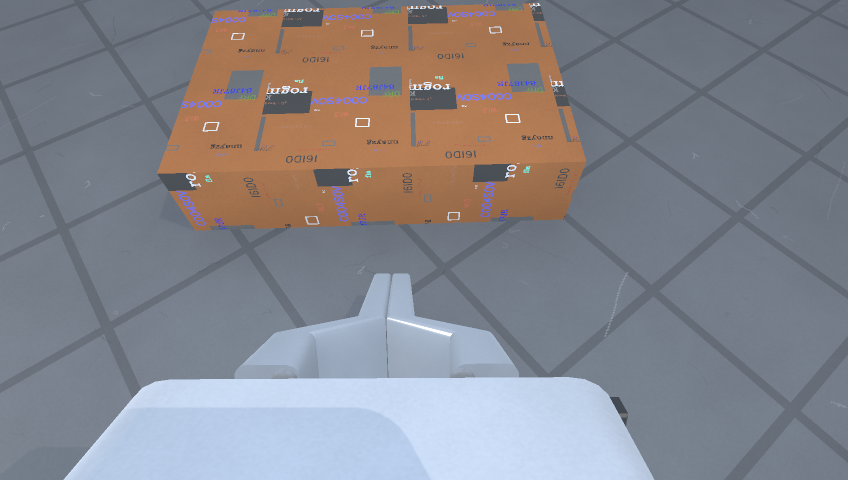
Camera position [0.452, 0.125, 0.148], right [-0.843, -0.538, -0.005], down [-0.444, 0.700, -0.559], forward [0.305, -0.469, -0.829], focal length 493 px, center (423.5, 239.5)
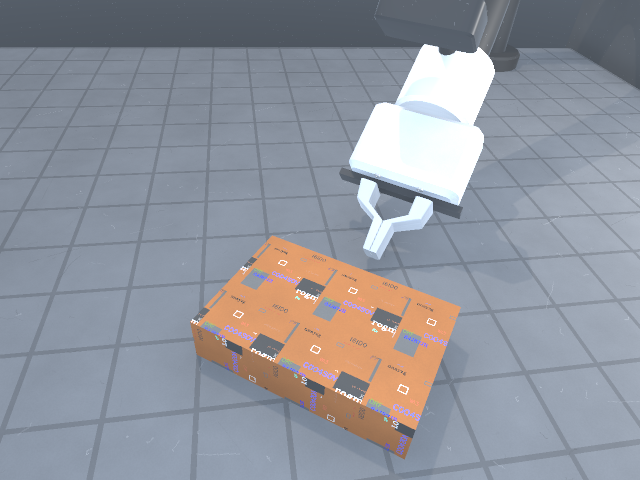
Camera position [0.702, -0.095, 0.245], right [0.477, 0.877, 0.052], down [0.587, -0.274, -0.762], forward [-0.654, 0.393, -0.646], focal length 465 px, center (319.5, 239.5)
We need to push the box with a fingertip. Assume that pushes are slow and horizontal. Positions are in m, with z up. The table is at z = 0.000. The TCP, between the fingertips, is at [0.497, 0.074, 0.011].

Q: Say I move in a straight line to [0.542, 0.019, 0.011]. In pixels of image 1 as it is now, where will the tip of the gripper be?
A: [377, 142]

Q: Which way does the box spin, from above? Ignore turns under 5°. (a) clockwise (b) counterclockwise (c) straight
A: c

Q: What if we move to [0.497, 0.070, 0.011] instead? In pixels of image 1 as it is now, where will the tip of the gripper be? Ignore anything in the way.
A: [399, 296]

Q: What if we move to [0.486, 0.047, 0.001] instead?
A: [466, 275]

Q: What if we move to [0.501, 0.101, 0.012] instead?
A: [327, 370]

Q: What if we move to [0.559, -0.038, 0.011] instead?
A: [419, 50]
